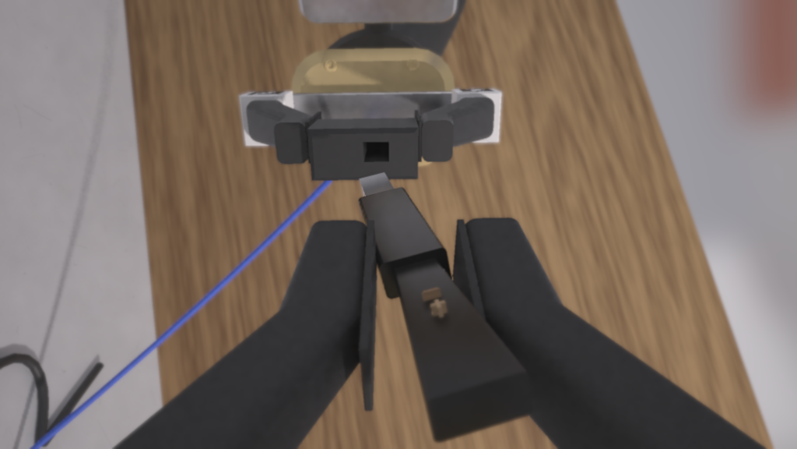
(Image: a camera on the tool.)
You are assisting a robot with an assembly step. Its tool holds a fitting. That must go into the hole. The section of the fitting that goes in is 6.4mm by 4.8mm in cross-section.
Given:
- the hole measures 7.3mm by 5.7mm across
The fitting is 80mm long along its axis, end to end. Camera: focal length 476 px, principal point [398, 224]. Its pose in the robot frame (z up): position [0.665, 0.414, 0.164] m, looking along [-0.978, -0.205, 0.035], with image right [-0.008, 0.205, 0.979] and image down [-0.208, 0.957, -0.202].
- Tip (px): [373, 184]
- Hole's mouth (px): [376, 151]
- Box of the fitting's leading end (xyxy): [358, 172, 388, 196]
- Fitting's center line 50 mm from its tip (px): [415, 271]
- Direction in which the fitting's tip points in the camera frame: [-0.17, -0.34, 0.92]
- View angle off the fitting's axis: 16.8°
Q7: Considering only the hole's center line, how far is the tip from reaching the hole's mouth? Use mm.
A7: Hard to tell from nearly end-on: roughly 10 to 25 mm. A look from the side would help.
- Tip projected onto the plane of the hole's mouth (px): [376, 166]
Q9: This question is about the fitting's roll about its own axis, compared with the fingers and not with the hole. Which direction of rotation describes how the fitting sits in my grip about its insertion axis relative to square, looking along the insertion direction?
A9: Counterclockwise
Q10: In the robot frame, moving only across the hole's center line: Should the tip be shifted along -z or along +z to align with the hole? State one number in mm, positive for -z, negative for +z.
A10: -0.8
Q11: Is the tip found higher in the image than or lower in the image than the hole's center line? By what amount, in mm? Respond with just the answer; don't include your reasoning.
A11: Lower, 4.3 mm
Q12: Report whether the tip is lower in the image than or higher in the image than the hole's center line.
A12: Lower
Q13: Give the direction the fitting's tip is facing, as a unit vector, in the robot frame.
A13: [-0.83, -0.55, -0.07]
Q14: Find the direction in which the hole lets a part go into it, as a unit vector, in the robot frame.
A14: [-0.85, -0.53, 0.09]
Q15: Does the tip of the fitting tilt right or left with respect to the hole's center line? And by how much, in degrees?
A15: Left, 9.3°
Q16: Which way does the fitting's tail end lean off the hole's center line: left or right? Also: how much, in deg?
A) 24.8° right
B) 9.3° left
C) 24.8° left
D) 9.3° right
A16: D
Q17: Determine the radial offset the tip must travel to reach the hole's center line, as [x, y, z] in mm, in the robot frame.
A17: [2.3, -3.5, 0.8]
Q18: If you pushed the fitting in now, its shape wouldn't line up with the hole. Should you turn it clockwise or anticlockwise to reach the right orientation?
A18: Turn it clockwise.
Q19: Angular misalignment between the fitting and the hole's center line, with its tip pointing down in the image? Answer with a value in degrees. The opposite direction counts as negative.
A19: 0.1
